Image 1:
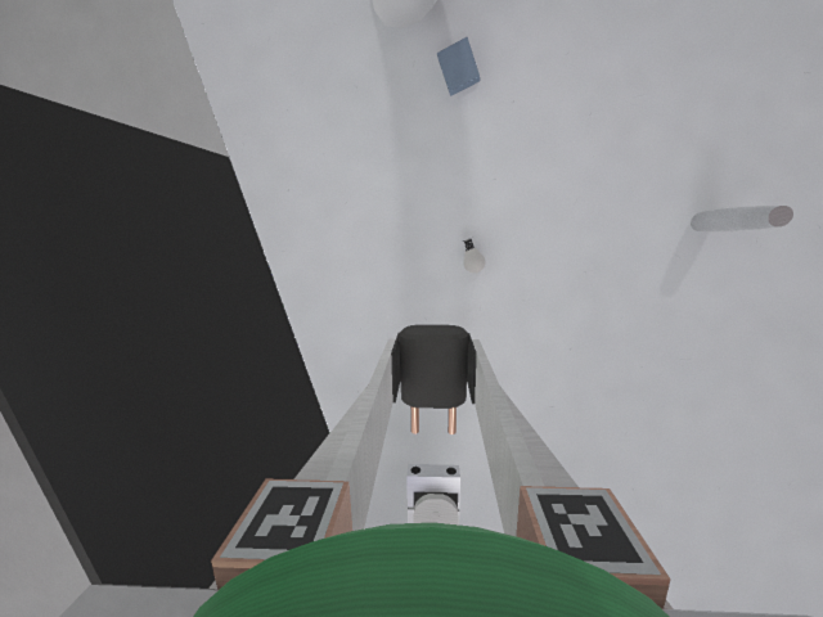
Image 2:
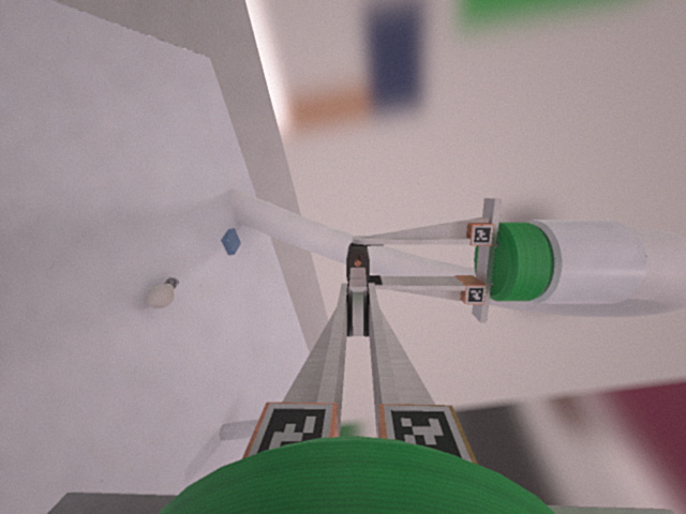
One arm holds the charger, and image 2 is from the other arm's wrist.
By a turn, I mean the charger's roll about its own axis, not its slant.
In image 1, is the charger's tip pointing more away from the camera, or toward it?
away
